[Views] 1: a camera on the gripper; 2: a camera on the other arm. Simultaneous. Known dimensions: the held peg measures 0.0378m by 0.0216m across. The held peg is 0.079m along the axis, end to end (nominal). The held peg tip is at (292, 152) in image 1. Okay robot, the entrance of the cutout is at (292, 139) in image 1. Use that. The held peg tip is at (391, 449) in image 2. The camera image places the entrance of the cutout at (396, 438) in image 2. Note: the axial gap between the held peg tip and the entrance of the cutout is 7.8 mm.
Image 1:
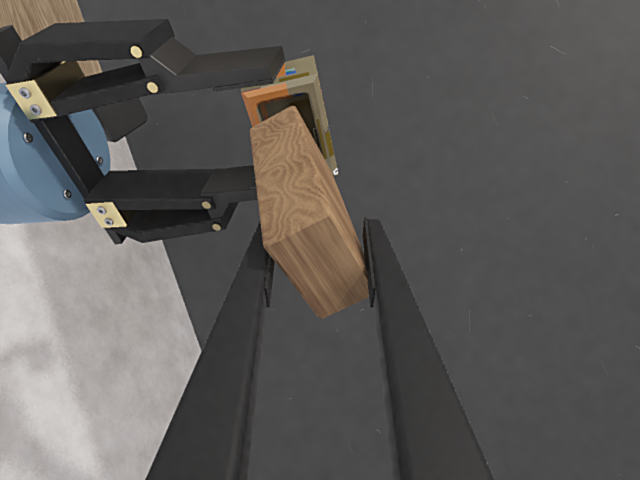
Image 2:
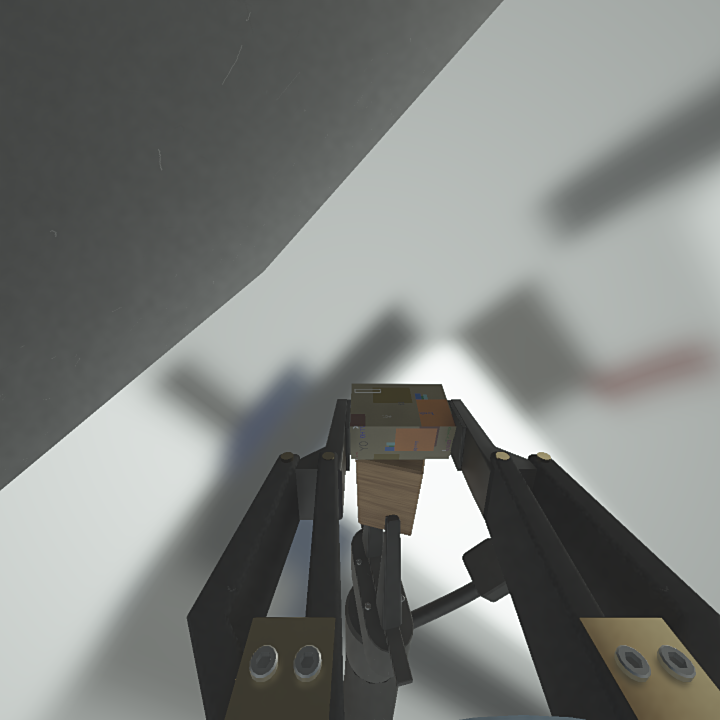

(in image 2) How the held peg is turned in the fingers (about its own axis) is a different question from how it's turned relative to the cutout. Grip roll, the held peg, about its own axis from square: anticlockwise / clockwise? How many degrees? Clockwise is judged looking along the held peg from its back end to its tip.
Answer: anticlockwise, 26°
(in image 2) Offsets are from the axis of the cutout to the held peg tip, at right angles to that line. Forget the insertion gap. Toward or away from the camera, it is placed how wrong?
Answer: Too much toward the camera
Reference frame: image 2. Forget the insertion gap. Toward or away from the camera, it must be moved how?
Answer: Away from the camera
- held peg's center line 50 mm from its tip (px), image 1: (310, 217)
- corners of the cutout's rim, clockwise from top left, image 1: (256, 104), (307, 92), (325, 170), (279, 180)
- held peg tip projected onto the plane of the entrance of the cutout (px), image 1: (292, 143)
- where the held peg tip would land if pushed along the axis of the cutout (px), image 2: (392, 440)
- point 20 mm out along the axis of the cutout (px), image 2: (394, 462)
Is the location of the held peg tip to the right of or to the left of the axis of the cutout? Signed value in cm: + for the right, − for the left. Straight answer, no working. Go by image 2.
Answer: -0.2
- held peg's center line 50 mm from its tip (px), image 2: (388, 495)
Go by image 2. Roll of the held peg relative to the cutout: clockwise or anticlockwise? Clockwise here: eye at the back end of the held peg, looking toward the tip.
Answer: anticlockwise
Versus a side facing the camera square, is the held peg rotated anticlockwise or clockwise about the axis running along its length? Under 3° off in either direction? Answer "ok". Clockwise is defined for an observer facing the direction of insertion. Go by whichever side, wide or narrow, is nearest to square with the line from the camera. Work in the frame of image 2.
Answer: anticlockwise
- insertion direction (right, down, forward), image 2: [0.00, -0.83, -0.56]
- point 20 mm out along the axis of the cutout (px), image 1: (294, 161)
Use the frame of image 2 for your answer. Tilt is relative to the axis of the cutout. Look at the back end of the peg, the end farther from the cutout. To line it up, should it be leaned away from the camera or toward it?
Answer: Toward it
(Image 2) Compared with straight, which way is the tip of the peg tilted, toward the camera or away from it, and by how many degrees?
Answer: Toward the camera, 6°
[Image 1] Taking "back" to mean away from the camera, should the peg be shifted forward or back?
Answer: forward
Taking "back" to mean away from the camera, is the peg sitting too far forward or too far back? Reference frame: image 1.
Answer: too far back
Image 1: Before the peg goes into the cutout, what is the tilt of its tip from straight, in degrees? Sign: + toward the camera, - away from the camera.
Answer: -2°
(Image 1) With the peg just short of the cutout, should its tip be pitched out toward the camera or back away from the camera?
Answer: Out toward the camera
